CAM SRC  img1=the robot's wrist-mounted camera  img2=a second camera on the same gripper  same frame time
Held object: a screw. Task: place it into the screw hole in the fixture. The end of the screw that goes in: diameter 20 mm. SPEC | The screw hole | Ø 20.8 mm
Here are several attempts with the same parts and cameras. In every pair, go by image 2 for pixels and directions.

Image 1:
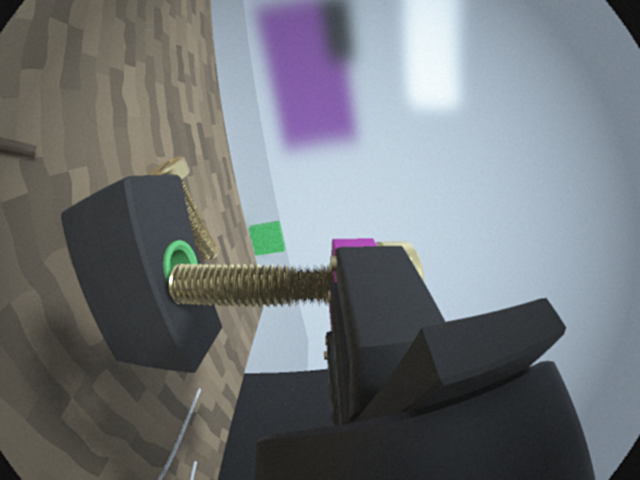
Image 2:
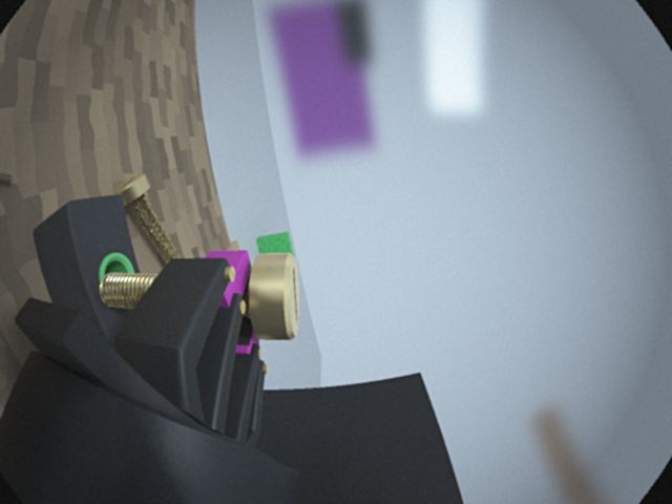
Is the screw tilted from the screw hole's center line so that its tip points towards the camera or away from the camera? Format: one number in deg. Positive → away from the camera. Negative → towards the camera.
-5

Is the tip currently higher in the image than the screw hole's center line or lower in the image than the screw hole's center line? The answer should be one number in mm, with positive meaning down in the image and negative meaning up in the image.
6.7

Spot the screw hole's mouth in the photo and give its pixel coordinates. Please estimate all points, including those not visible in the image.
(118, 276)

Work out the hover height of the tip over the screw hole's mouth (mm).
1.6 mm

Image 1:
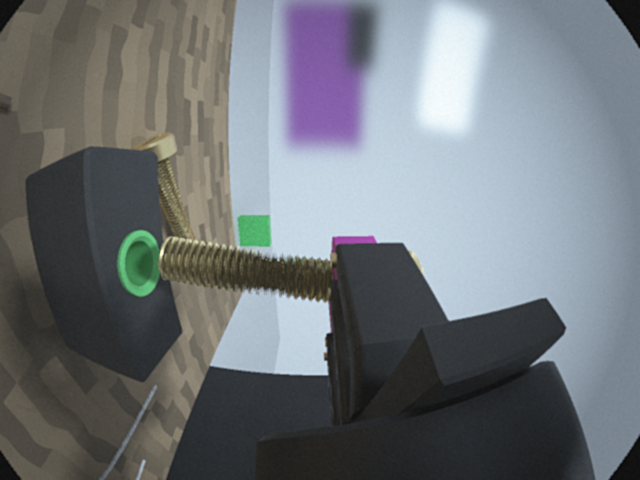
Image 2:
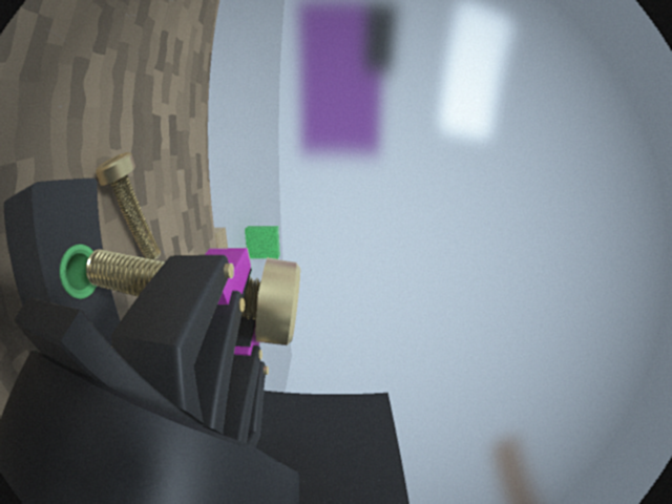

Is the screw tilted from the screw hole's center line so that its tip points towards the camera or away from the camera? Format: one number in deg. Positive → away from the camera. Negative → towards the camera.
-11

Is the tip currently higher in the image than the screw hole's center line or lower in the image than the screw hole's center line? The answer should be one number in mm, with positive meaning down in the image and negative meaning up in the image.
-3.4

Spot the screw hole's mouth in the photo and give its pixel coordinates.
(81, 271)

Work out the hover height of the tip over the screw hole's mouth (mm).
11.8 mm
